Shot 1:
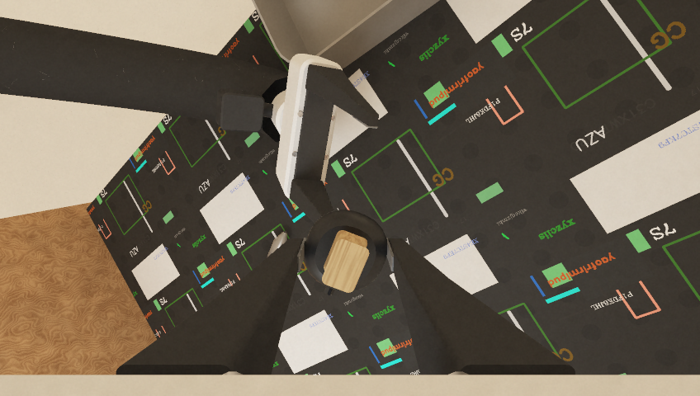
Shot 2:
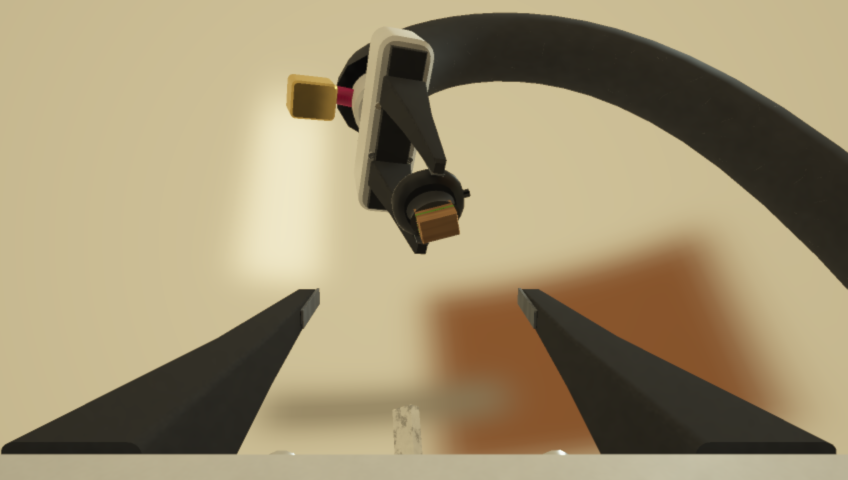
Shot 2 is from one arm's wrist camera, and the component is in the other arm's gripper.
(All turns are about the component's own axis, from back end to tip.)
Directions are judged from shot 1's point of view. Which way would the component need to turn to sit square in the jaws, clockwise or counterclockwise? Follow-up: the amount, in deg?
22 degrees counterclockwise
